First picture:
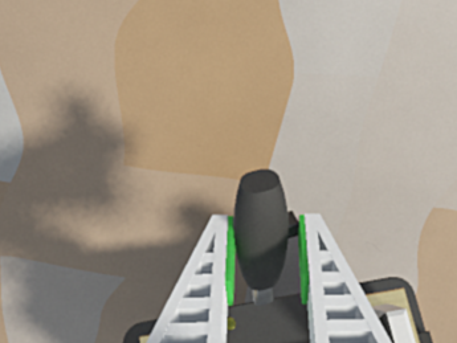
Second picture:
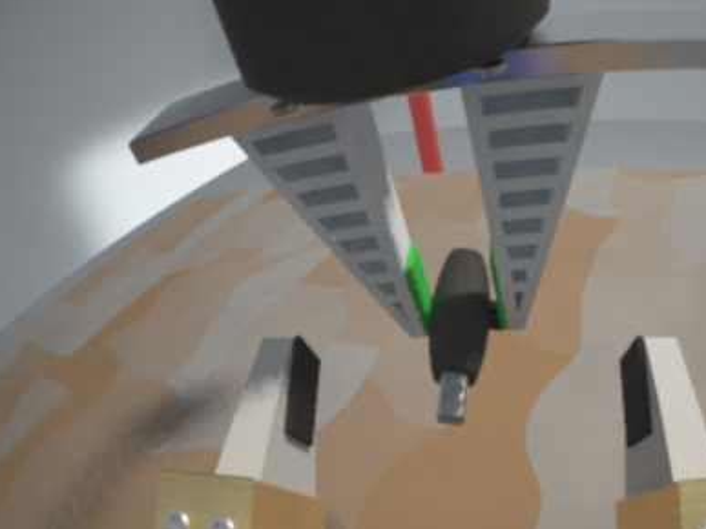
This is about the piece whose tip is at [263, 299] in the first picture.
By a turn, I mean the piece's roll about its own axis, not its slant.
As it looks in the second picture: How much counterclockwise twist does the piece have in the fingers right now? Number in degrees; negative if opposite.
-19
